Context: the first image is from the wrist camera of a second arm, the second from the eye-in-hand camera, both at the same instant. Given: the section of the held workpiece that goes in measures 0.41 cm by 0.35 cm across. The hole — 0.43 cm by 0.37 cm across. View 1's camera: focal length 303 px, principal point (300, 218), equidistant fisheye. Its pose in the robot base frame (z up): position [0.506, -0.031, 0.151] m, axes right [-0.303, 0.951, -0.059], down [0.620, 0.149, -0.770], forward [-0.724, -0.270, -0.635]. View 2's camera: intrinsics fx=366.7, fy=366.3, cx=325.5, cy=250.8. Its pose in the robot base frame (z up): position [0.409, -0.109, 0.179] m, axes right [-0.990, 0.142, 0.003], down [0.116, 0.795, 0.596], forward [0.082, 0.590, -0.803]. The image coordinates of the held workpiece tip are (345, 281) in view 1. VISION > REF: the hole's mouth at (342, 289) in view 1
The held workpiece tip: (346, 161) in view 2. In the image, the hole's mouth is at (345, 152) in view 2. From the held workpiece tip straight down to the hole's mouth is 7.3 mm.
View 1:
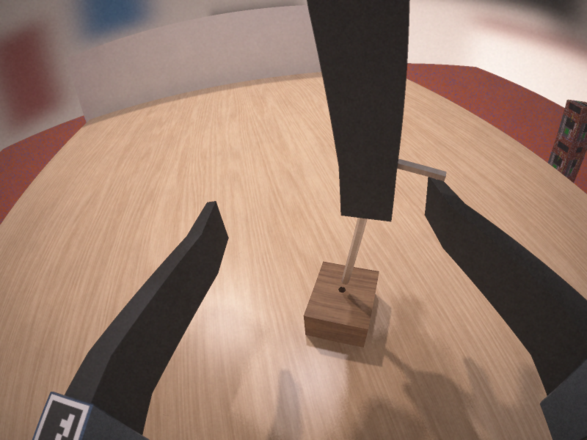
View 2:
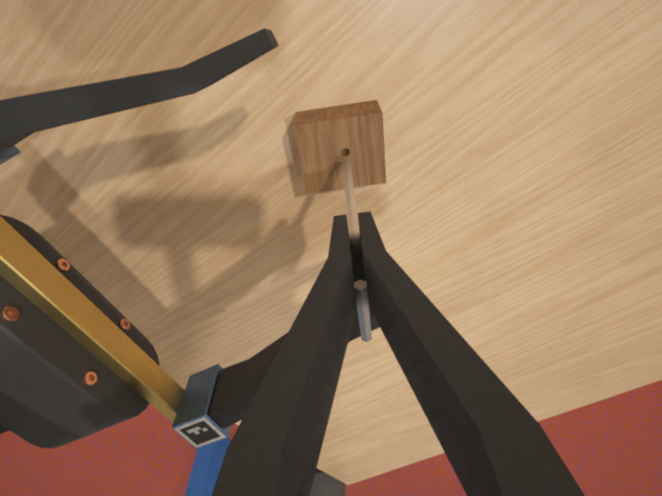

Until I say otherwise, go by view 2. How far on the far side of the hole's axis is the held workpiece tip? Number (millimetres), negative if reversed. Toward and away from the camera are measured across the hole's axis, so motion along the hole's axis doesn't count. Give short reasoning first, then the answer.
View 2: tip at (346, 161), hole at (345, 152)
View 1: tip at (345, 281), hole at (342, 289)
Let g be the gap along the axis, d the offset away from view 2's camera, and s the offset to the right in view 2
s ≈ -0.1 mm
In view 2 it looks 3.8 mm out along the axis: 0.37 g + 0.93 d = 3.8
In view 1 it looks 4.1 mm out along the axis: 0.6 g - 0.13 d + 0.79 s = 4.1
Solving: g = 7.2 mm, d = 1.2 mm
=> +1.2
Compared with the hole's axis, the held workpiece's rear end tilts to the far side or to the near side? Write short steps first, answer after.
If it were straight, the held workpiece would be seen about 23° from end-on
It's seen about 30° from end-on
Its rear end leans 30 - 23 = 7° to the far side, so its tip points to the near side
=> Far side
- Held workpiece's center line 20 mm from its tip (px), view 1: (352, 256)
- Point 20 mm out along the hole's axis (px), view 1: (343, 265)
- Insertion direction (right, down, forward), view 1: [0.06, 0.77, 0.64]
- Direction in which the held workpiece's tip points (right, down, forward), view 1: [-0.06, 0.74, 0.67]
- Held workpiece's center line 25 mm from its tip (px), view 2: (350, 194)
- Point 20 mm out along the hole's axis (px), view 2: (347, 171)
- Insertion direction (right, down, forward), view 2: [0.00, -0.60, 0.80]
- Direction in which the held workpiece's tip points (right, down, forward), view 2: [-0.02, -0.69, 0.72]
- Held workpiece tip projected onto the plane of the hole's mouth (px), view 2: (345, 155)
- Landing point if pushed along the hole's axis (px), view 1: (344, 290)
